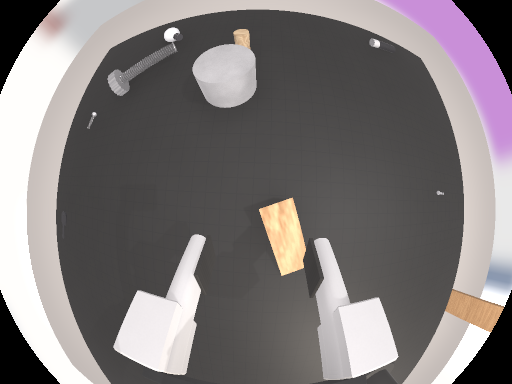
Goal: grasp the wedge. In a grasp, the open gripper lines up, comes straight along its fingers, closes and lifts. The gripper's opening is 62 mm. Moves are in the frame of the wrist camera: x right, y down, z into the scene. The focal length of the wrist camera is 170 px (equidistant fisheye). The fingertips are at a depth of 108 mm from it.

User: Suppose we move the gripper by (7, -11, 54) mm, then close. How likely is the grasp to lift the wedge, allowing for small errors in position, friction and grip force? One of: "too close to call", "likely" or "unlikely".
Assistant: unlikely

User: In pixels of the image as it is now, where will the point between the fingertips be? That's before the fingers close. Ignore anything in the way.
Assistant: (265, 220)

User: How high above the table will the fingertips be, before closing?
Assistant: 7 mm

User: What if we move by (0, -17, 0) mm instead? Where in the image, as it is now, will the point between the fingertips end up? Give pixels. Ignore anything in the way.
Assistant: (259, 224)

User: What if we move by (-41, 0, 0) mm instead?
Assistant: (199, 247)

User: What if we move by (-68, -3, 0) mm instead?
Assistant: (165, 240)

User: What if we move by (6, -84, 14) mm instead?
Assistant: (267, 130)

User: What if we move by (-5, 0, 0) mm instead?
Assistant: (252, 249)
